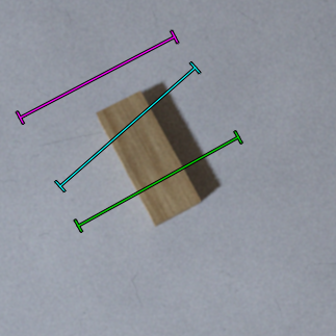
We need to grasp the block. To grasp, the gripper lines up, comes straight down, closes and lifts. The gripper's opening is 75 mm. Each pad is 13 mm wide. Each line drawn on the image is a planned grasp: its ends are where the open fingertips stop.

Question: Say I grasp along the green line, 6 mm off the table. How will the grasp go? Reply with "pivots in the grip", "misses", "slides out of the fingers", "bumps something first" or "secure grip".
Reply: secure grip
